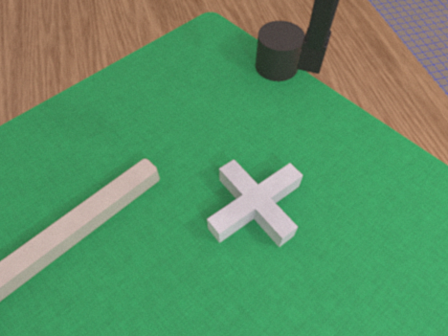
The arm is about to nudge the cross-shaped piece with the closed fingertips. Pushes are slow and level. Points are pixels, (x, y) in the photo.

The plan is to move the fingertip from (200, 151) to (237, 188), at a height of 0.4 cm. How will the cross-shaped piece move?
It slides along with almost no turn.
